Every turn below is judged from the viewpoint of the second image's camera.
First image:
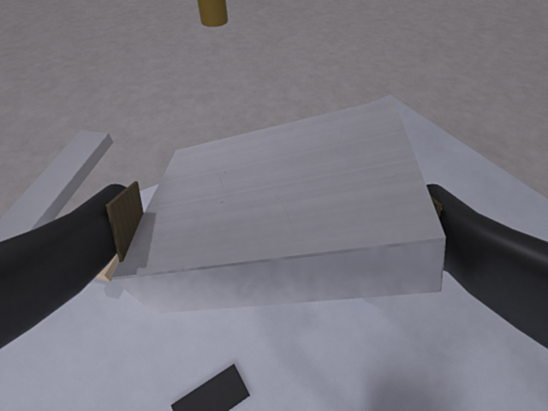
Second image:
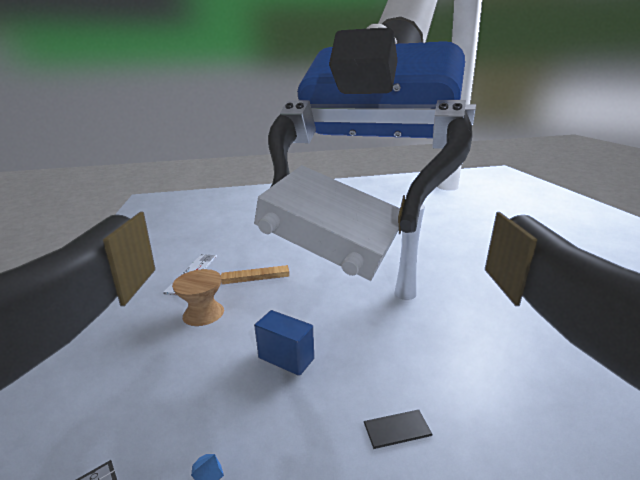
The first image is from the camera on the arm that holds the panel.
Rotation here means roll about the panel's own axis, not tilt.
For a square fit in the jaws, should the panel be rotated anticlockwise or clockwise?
anticlockwise
